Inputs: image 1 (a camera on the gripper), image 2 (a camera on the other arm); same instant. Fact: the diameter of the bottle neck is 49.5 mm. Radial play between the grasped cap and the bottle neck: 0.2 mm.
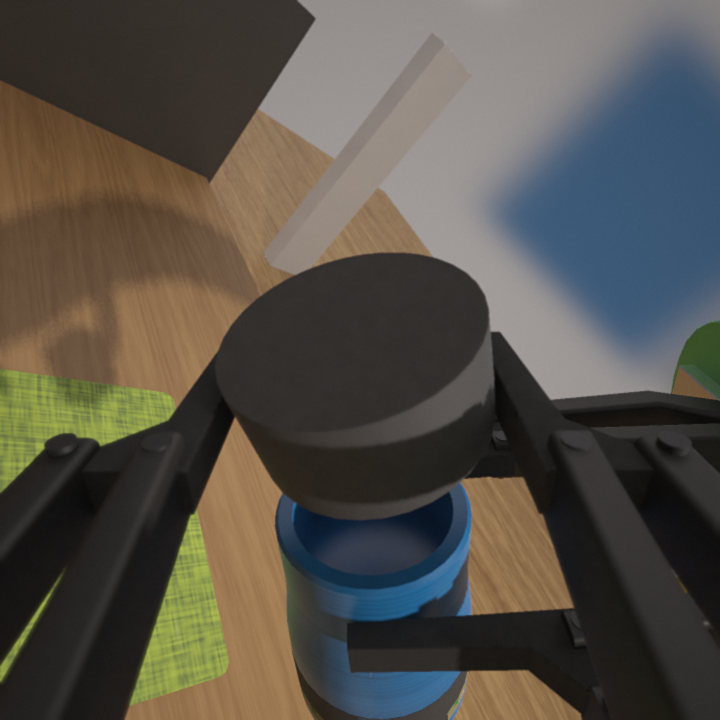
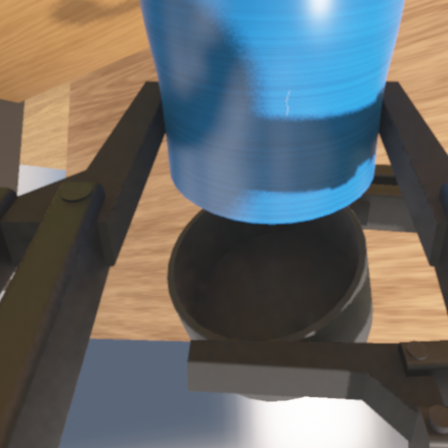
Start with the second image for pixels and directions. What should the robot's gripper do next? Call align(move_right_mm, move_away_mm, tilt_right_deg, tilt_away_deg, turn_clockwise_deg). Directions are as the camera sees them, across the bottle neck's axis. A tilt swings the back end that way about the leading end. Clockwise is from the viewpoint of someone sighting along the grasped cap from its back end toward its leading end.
align(1.9, 1.9, -10, -10, 0)
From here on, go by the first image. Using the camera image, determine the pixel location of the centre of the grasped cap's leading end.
(374, 414)
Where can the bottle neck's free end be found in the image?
(372, 504)
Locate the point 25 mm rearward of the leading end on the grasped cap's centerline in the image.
(348, 329)
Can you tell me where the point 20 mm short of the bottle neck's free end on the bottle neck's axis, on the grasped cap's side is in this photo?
(368, 442)
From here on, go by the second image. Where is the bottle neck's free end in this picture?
(272, 161)
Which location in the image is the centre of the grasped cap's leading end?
(264, 250)
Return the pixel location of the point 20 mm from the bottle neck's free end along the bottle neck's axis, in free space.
(272, 226)
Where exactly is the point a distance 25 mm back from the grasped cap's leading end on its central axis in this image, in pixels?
(280, 304)
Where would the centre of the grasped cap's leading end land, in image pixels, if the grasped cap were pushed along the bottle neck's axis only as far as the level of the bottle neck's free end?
(264, 165)
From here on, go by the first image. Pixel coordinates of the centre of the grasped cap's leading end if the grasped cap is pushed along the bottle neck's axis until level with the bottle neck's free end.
(379, 498)
